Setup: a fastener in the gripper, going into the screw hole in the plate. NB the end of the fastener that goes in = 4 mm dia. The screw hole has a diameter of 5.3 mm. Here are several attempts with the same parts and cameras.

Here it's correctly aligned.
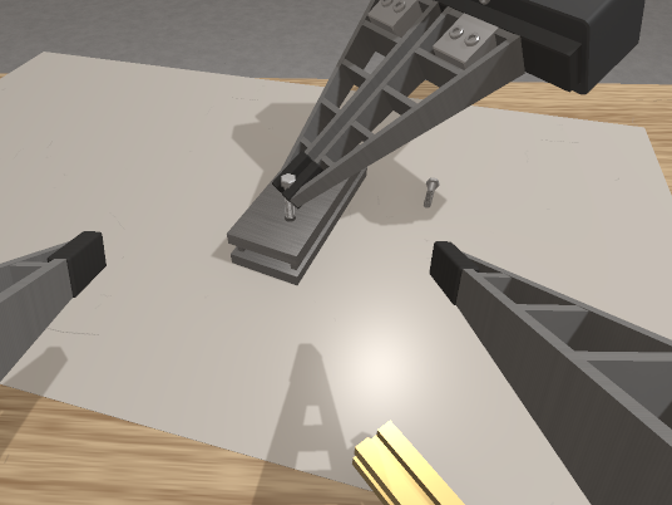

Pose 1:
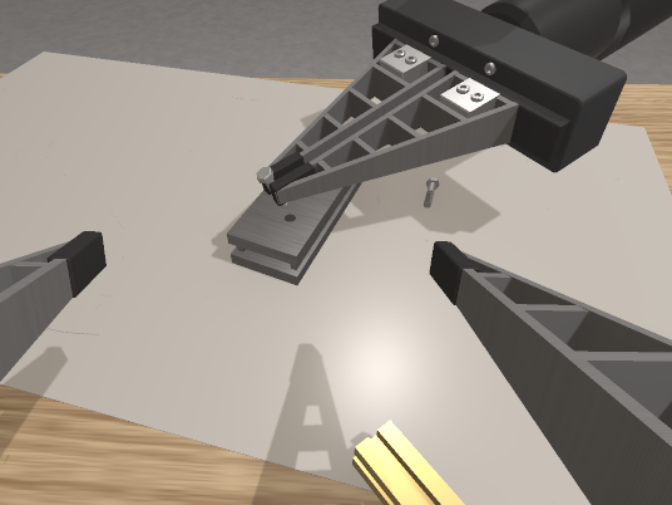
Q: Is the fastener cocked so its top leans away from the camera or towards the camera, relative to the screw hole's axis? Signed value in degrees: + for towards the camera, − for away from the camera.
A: 11.8
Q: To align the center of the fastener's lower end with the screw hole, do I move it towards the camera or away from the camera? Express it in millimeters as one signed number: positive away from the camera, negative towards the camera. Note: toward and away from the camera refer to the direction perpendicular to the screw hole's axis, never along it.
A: 3
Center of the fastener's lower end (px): (284, 203)
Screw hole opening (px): (290, 218)

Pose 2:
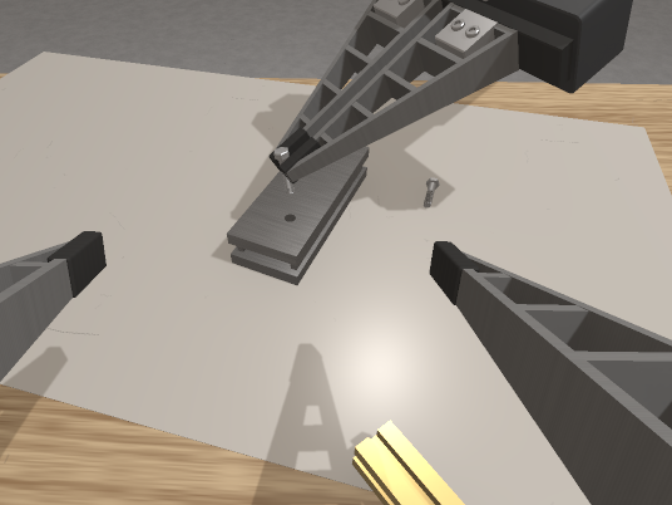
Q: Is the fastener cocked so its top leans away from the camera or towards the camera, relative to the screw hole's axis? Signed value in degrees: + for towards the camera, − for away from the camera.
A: -4.9
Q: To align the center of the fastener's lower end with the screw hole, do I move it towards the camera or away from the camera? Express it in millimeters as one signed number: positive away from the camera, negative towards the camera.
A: -10
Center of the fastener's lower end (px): (290, 191)
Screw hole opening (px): (290, 218)

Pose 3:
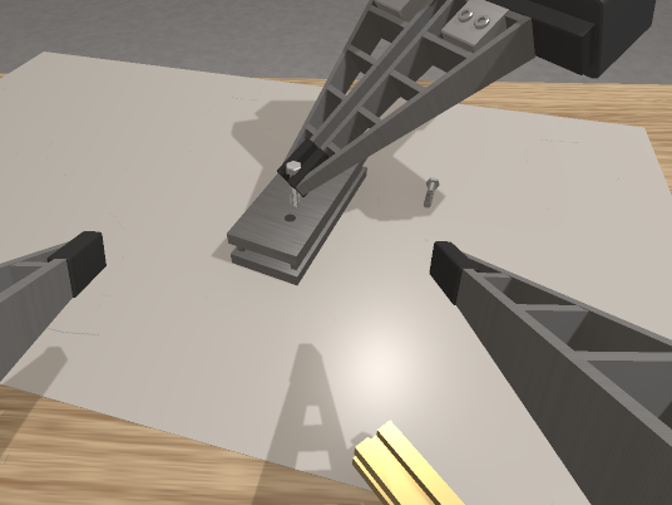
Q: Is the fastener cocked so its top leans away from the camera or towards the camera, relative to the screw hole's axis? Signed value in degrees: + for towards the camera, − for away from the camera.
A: 0.0
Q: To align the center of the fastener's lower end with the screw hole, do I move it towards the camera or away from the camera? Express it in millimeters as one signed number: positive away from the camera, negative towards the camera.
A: -1
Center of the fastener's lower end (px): (294, 205)
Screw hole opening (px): (290, 218)

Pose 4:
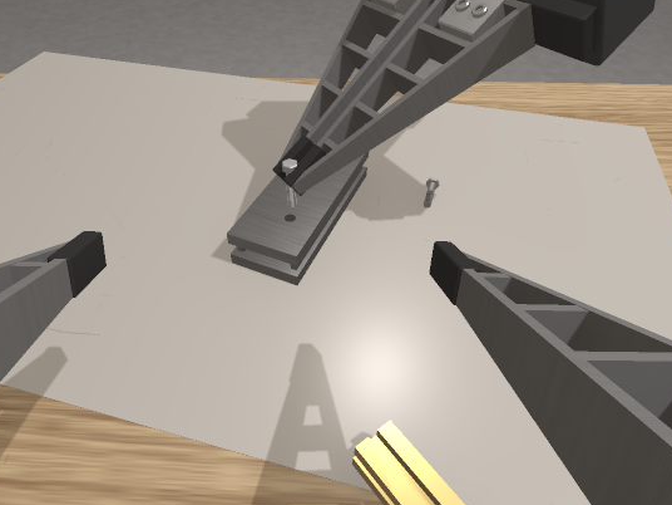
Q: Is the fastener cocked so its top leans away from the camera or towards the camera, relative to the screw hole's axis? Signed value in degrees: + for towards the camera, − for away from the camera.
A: -1.3
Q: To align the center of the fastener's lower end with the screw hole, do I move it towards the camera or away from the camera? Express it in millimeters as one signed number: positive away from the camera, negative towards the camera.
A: 3
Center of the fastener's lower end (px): (292, 204)
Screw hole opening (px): (290, 218)

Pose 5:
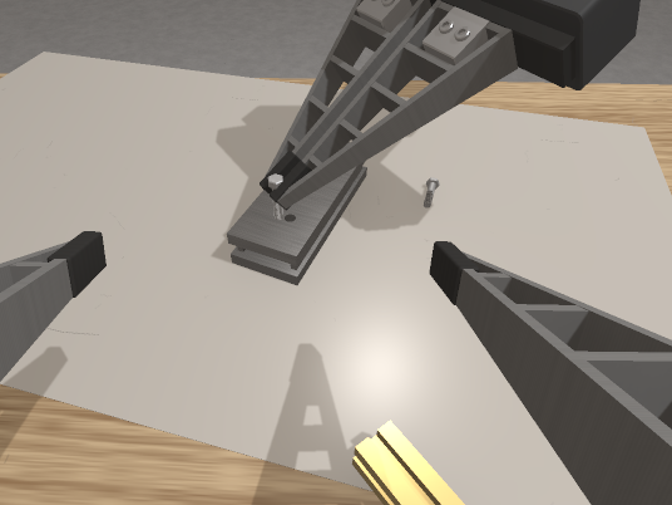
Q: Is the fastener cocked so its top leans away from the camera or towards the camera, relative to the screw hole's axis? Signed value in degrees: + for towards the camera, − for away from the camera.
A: 0.5
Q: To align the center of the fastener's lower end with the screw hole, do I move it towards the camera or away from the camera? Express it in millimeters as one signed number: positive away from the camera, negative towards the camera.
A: 4
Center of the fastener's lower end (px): (278, 217)
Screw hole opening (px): (290, 218)

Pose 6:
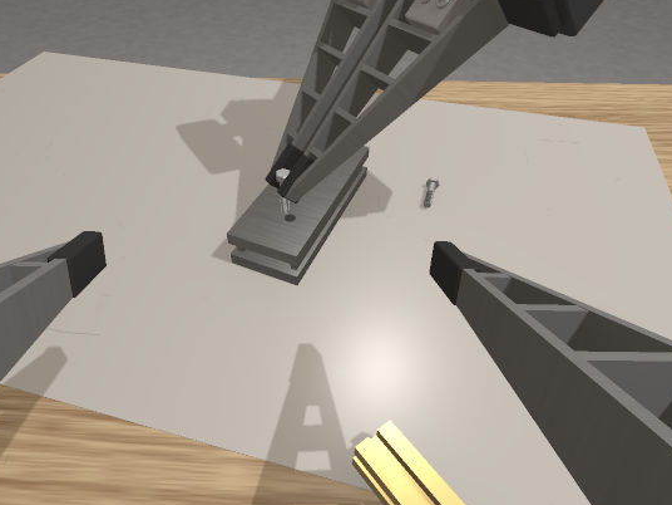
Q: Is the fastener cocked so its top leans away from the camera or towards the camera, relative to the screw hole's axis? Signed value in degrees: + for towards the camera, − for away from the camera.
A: 0.1
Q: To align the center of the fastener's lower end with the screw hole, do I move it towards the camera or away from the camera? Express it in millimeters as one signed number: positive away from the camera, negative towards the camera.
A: -4
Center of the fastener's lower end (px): (285, 211)
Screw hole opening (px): (290, 218)

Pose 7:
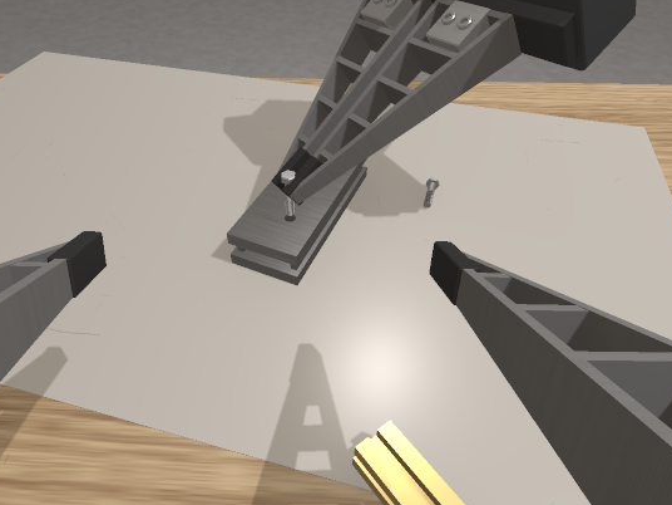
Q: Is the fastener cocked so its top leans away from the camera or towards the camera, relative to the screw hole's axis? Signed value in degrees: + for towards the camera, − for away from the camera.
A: 0.1
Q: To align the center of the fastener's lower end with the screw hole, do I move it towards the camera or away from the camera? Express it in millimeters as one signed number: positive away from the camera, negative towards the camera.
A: 0
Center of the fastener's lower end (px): (290, 213)
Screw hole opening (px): (290, 218)
